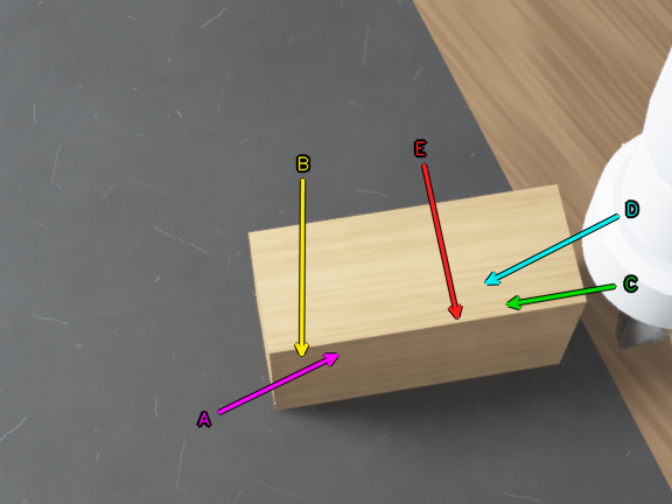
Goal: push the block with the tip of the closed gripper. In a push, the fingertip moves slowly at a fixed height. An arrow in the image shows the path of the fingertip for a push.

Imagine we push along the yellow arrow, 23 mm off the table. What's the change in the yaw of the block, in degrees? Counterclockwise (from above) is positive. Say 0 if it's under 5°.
37
